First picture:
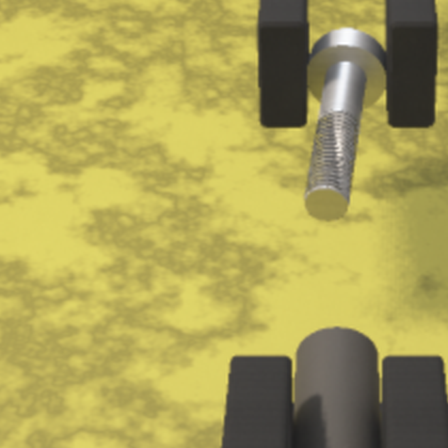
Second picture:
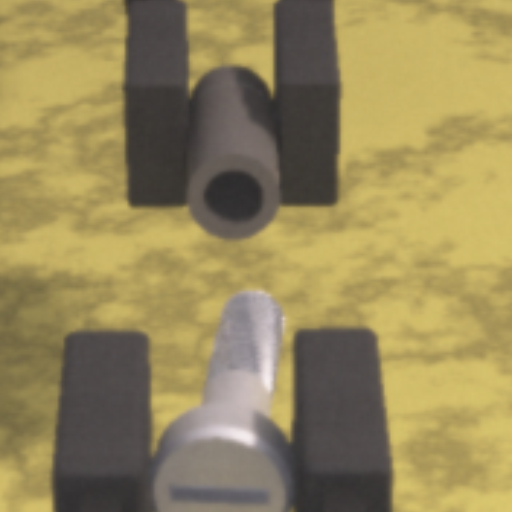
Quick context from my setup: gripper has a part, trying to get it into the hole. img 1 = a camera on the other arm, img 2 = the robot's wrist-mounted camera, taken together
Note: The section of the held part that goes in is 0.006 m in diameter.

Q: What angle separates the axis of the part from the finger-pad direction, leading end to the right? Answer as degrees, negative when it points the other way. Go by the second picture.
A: 6

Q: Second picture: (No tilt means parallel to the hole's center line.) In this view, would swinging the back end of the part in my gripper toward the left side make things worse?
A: Yes

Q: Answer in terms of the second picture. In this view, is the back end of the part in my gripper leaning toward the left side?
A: Yes
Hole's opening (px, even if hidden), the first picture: [337, 357]
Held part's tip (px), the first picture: [325, 205]
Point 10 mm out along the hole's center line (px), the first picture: [337, 299]
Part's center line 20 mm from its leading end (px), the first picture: [340, 112]
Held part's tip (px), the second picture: [252, 318]
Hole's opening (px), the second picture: [233, 197]
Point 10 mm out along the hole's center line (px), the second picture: [234, 237]
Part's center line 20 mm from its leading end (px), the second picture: [233, 420]
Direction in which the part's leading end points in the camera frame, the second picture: [0.08, -0.40, 0.91]
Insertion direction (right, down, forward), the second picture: [-0.01, -0.42, 0.91]
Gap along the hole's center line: 2.83 cm
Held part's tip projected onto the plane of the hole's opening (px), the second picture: [247, 197]
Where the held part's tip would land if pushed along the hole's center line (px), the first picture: [324, 357]

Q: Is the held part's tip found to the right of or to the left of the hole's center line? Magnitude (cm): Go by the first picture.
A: Left, 0.14 cm

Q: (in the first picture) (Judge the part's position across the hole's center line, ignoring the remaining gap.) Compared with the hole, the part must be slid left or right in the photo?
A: Right

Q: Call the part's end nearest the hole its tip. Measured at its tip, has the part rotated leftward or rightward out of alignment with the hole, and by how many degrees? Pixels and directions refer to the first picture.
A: Leftward, 6°

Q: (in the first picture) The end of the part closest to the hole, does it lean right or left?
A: It leans left.
